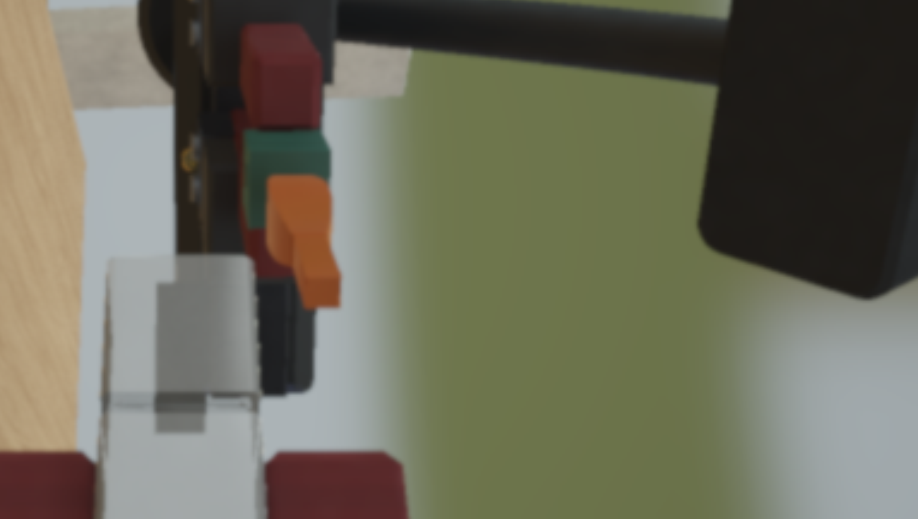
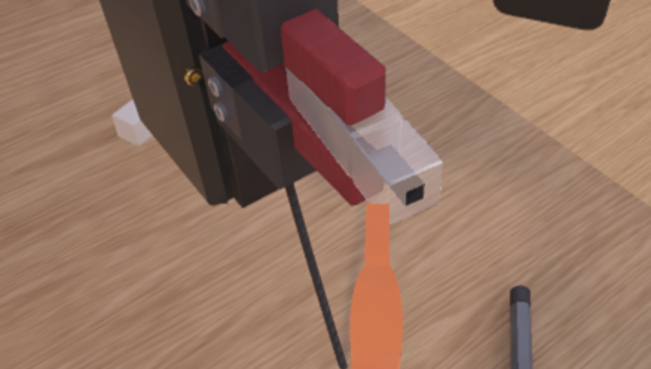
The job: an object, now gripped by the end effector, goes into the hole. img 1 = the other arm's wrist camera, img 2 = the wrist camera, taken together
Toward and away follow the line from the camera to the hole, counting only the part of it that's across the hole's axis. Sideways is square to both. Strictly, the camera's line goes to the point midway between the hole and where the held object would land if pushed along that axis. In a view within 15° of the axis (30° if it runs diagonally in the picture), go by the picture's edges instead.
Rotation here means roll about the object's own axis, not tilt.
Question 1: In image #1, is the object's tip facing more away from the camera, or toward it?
toward
